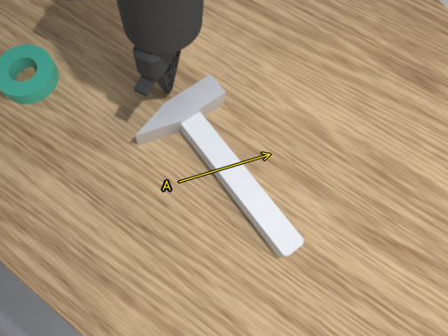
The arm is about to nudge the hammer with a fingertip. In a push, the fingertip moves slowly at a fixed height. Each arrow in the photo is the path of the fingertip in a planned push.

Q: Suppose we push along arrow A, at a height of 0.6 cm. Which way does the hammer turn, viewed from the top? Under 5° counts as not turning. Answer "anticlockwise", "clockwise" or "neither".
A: anticlockwise
